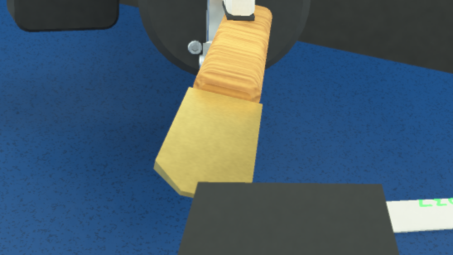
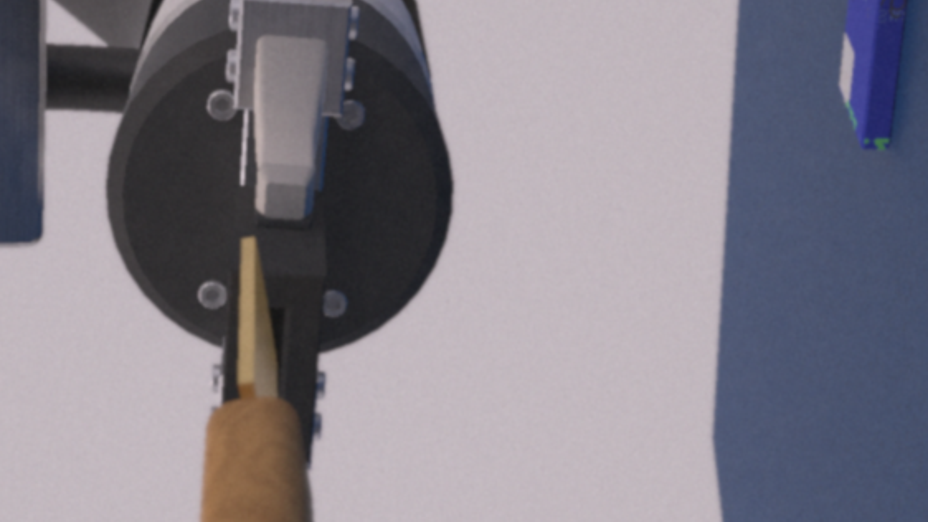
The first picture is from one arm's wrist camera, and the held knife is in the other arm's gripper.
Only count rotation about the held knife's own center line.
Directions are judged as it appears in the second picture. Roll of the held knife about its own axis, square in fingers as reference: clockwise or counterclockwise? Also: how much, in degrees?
Counterclockwise, 11 deg
